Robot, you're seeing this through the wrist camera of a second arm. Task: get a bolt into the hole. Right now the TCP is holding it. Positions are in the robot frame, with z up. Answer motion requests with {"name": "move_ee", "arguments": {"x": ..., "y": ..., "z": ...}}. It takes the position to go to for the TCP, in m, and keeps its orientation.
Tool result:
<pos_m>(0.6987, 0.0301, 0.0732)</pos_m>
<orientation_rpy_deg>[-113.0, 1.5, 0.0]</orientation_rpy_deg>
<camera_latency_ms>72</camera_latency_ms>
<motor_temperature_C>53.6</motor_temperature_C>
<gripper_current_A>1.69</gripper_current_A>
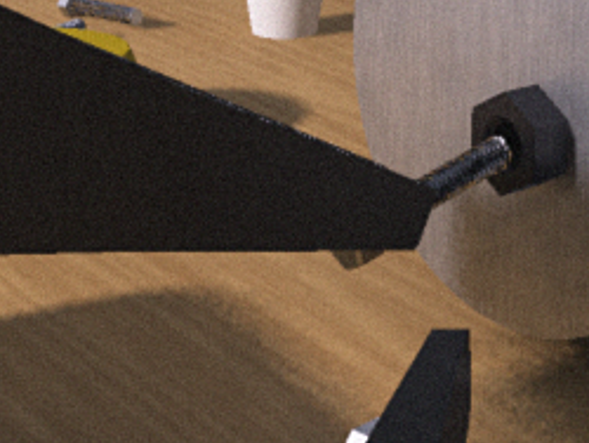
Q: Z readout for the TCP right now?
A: 0.0732 m
